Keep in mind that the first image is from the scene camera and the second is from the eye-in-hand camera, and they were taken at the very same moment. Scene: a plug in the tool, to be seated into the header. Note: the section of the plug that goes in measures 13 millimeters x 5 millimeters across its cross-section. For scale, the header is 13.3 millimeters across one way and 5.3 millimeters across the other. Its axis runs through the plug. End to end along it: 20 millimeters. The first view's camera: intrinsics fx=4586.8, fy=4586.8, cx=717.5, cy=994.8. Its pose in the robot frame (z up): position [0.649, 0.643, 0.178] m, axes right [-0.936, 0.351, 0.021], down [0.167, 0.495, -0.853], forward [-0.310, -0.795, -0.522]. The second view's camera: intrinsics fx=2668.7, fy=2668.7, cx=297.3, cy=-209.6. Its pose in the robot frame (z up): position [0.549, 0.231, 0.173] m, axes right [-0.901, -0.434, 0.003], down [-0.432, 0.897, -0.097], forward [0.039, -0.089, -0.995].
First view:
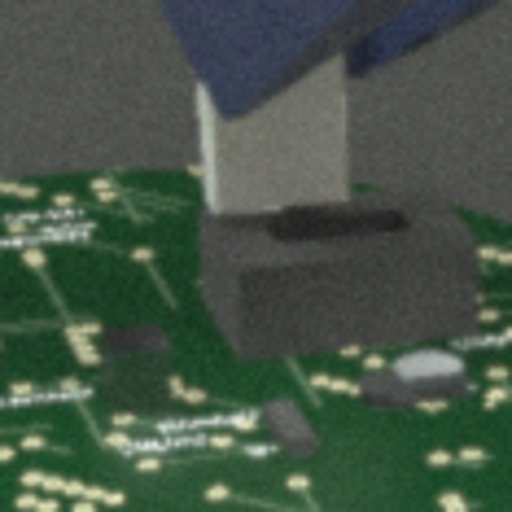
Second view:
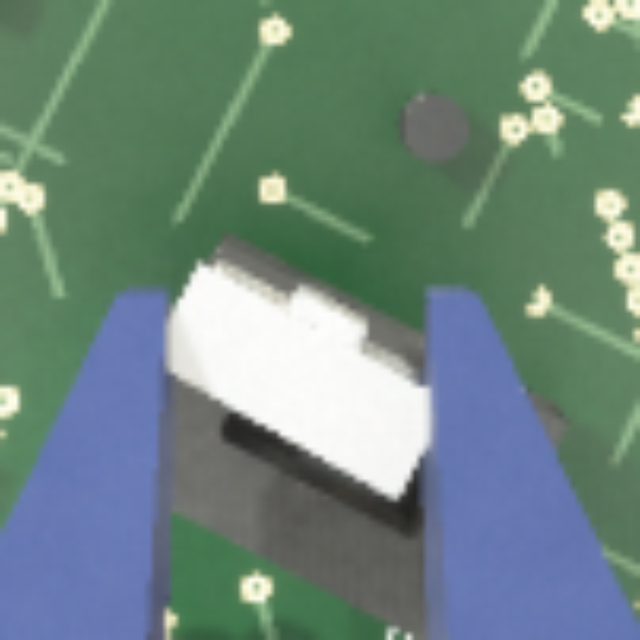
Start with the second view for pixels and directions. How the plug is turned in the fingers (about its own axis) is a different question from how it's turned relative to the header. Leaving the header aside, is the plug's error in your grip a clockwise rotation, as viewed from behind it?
Yes
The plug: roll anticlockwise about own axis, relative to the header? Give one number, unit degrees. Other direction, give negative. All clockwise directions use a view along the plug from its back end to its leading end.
-2
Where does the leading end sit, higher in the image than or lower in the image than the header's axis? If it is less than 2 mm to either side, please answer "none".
higher
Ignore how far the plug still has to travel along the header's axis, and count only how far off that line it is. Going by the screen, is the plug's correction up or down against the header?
The correction is down on the screen.
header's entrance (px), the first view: (337, 226)
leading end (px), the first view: (277, 200)
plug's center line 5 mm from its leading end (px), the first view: (274, 150)
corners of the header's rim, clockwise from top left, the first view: (262, 223), (398, 208), (413, 229), (276, 244)
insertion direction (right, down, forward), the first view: [-0.02, 0.85, 0.52]
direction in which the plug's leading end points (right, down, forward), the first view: [0.00, 0.87, 0.50]
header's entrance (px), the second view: (336, 448)
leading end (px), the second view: (296, 350)
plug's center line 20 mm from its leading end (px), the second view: (298, 380)
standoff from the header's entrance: 1.5 mm
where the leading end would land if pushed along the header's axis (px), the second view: (296, 347)
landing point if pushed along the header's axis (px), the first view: (278, 215)
